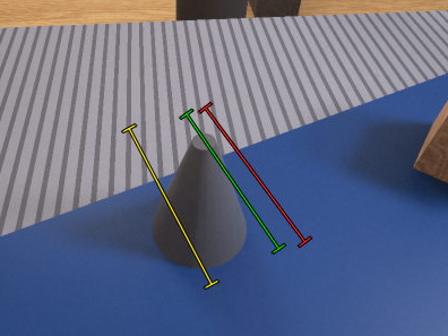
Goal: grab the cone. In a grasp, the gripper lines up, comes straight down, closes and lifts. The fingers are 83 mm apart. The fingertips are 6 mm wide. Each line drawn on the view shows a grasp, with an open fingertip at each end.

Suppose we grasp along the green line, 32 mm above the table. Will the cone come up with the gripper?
No
